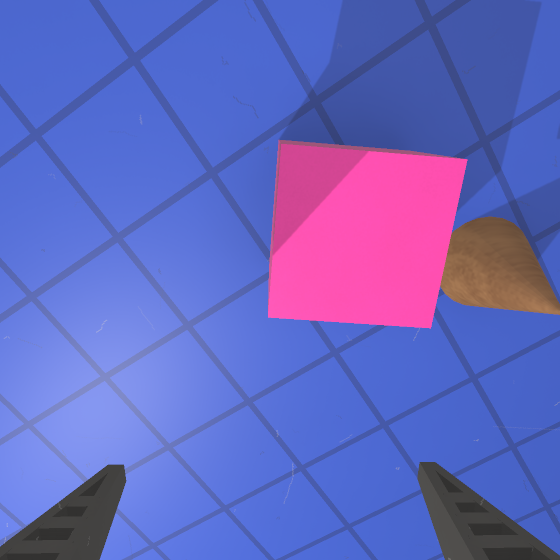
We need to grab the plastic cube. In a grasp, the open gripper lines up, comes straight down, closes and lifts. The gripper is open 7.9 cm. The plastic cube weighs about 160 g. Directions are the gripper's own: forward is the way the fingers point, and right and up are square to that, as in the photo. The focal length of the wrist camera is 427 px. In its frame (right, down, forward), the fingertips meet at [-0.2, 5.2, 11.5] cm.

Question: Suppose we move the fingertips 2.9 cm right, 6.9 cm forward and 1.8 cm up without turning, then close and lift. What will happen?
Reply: It slips out as the fingers close.
